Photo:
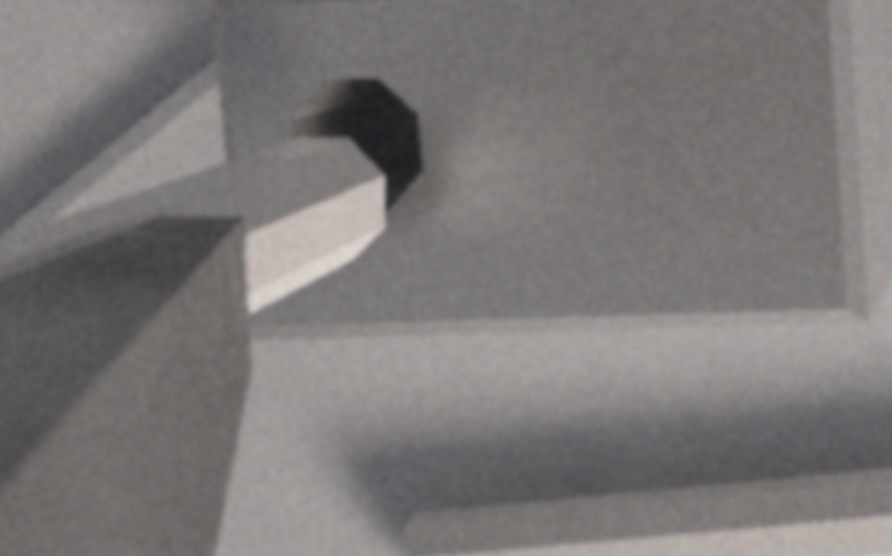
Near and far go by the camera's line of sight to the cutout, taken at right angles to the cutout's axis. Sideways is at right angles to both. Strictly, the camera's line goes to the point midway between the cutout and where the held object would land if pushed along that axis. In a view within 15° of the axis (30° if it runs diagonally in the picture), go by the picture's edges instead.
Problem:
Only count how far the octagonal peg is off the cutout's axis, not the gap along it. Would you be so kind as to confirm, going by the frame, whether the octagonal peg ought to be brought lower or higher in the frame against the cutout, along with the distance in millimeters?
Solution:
Higher, 2.6 mm
